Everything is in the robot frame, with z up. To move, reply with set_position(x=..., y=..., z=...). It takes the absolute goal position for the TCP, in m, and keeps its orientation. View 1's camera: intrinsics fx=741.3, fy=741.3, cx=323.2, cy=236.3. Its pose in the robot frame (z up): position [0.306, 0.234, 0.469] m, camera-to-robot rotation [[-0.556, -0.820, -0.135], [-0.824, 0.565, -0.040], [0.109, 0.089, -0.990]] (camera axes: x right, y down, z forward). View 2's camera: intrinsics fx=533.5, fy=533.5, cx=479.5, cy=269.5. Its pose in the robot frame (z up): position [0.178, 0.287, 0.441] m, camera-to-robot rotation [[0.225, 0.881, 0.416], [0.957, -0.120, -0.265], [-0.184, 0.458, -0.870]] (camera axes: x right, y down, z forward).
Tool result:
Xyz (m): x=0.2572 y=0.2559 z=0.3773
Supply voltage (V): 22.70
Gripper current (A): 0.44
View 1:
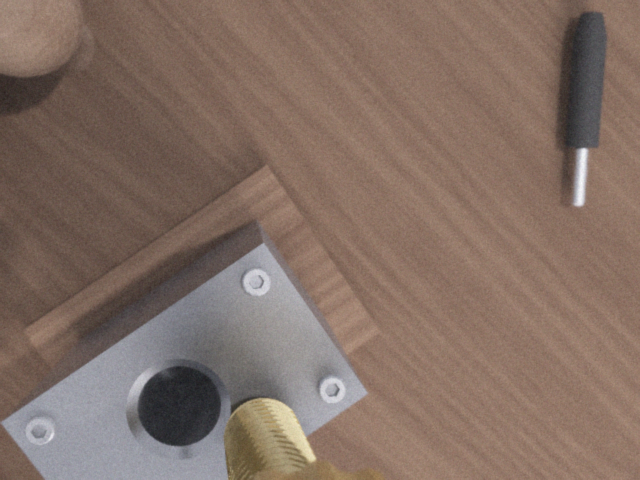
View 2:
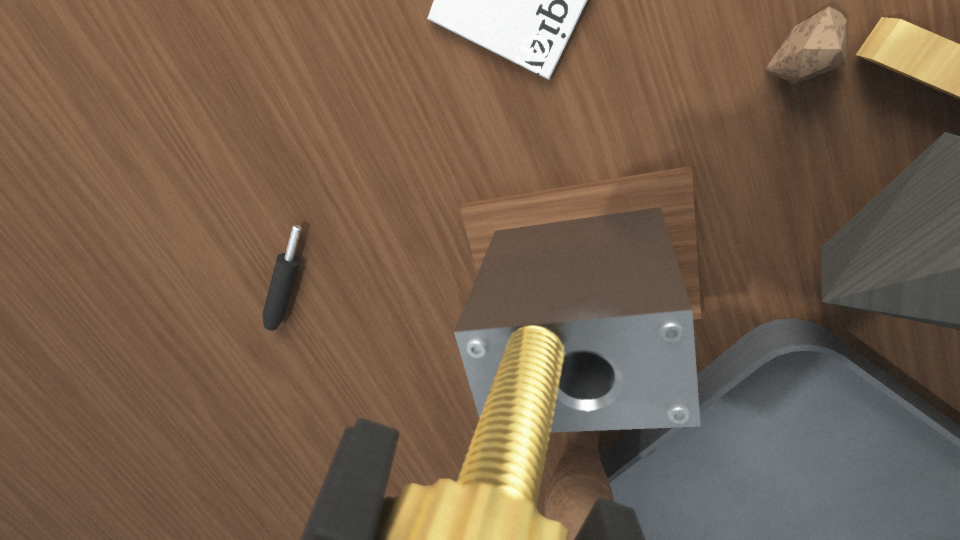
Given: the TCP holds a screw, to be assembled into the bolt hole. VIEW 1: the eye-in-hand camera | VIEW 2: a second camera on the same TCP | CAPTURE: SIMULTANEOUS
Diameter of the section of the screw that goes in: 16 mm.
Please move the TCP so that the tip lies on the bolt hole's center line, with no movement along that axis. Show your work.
Now at x=0.2572 y=0.2559 z=0.3773
Move by x=0.0135 y=0.0110 z=0.0000
x: 0.2572 + 0.0135 = 0.2707
y: 0.2559 + 0.0110 = 0.2669
z: 0.3773 + 0.0000 = 0.3773
Answer: set_position(x=0.2707, y=0.2669, z=0.3773)
